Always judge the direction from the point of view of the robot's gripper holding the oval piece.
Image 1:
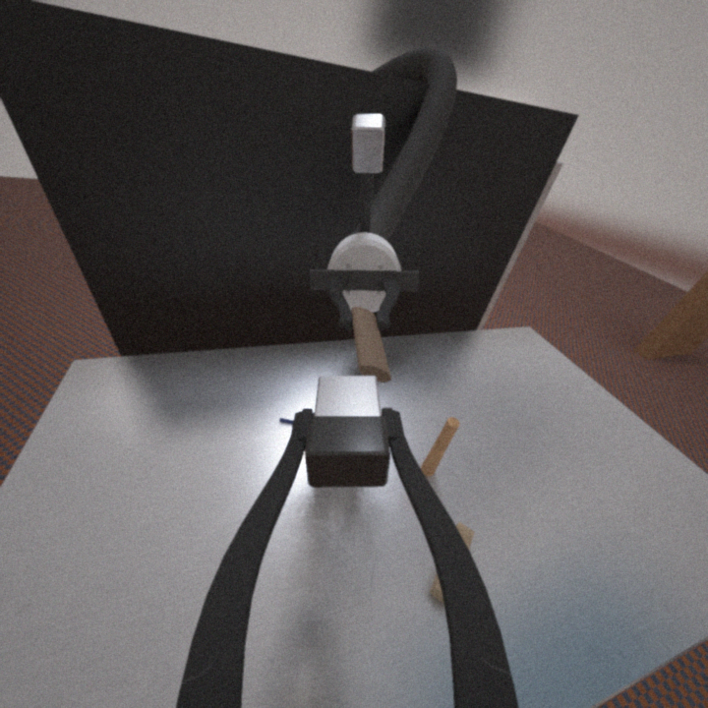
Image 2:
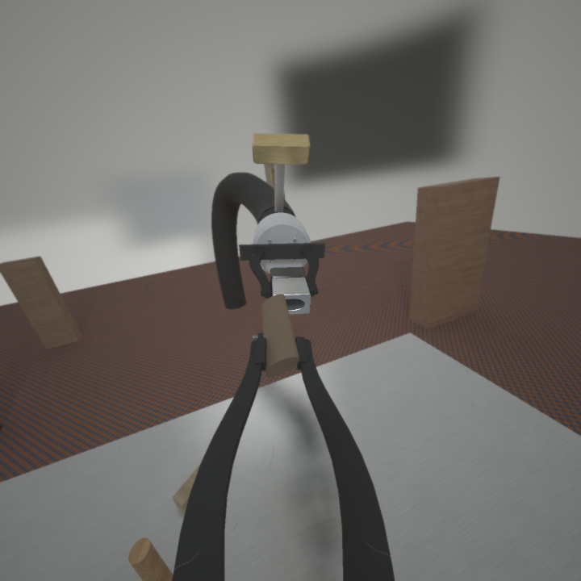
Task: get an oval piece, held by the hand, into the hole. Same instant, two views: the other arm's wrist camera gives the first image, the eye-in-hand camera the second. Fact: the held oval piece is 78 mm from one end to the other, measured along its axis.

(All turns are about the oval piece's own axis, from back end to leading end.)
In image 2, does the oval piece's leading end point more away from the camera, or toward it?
away
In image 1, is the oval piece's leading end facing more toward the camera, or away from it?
toward
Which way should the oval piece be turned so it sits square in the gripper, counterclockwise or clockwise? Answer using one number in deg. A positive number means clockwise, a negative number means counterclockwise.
29
